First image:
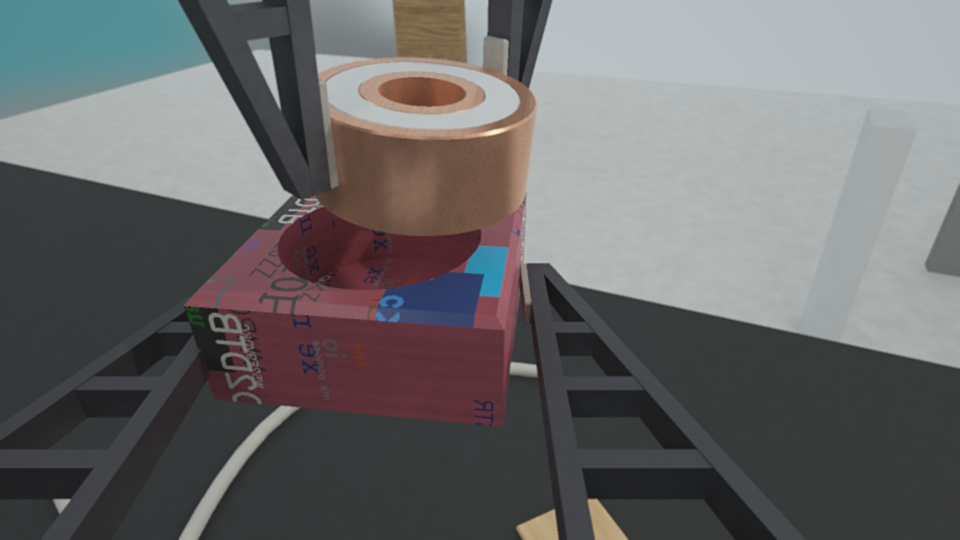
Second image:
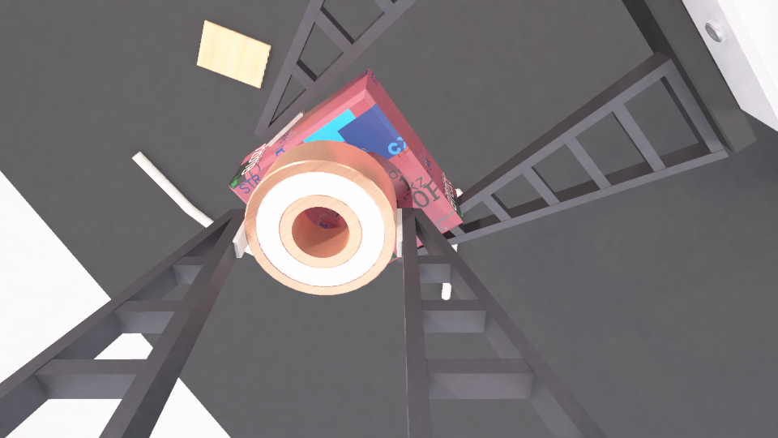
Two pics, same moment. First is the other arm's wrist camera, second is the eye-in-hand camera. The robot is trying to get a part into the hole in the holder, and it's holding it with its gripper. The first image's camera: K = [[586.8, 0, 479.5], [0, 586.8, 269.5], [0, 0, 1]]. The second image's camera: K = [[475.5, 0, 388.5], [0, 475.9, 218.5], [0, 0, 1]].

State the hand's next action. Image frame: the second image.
Tilt the part's rear end 6 degrees further from the camera, pivoting on its leading end. Move the part 6 mm to the right and 5 mm further from the camera. Then guide it straight in.
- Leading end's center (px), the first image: (420, 179)
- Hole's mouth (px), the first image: (381, 235)
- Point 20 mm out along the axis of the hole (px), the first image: (369, 120)
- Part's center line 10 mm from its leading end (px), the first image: (422, 120)
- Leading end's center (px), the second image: (328, 206)
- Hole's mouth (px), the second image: (350, 205)
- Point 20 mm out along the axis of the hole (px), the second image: (344, 247)
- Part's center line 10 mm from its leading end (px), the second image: (323, 224)
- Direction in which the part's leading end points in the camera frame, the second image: [0.01, -0.44, 0.90]
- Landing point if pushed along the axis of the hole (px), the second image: (333, 185)
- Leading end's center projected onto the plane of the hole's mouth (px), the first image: (424, 237)
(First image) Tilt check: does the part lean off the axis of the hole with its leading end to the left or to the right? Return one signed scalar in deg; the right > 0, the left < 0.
-4
